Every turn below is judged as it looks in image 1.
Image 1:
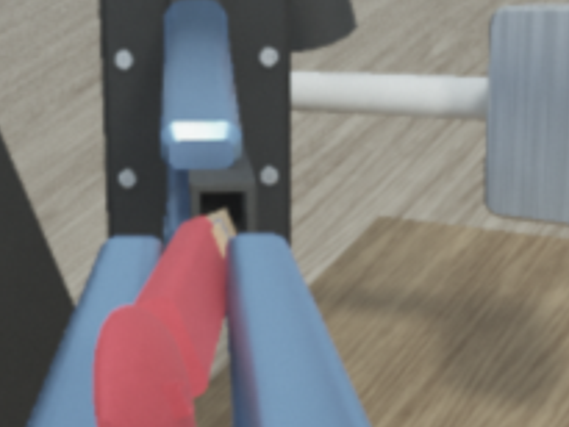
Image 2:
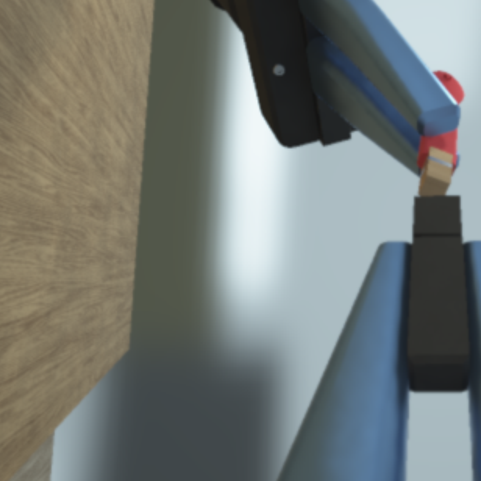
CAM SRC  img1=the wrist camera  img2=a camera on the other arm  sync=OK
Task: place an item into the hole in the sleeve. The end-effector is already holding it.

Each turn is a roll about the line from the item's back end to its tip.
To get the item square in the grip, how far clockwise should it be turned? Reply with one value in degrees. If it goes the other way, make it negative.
22.2
